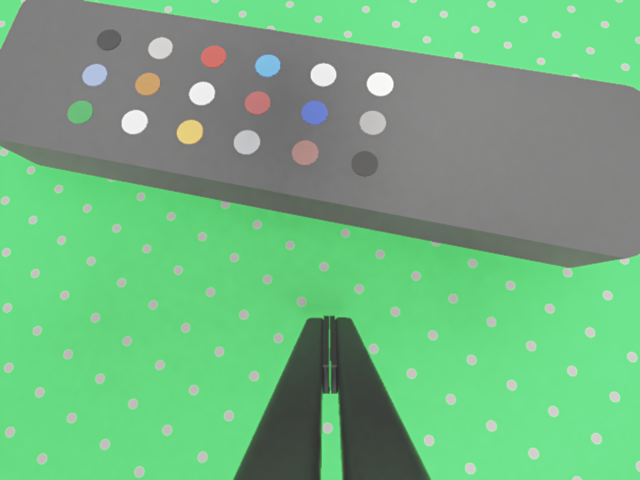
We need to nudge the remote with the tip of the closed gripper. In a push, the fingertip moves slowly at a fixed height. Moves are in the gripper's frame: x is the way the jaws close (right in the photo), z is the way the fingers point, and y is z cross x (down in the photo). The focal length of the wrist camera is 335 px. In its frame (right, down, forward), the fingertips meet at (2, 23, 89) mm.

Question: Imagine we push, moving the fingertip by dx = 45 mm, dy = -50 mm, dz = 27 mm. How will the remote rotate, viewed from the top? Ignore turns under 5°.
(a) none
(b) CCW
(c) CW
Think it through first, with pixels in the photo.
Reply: The push goes from (329, 326) to (478, 128).
In the photo, it goes mostly up.
The center of mass is at (302, 129).
The push's line passes right of the center of mass.
Pushing up, right of the center of mass, turns it counterclockwise.
Answer: b

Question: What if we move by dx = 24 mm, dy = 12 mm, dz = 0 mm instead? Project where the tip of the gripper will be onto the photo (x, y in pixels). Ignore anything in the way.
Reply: (415, 366)
